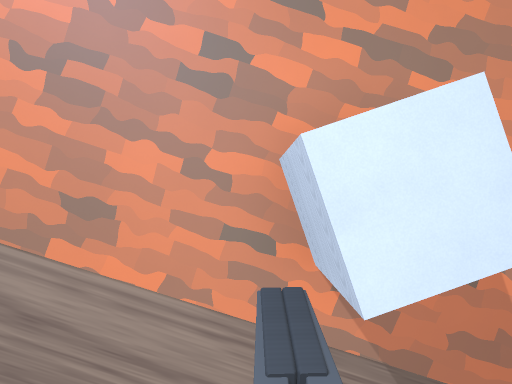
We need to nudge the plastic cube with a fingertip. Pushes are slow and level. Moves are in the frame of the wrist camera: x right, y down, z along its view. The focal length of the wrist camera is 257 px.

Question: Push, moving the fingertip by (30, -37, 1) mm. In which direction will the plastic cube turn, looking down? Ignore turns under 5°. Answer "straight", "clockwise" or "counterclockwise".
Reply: clockwise
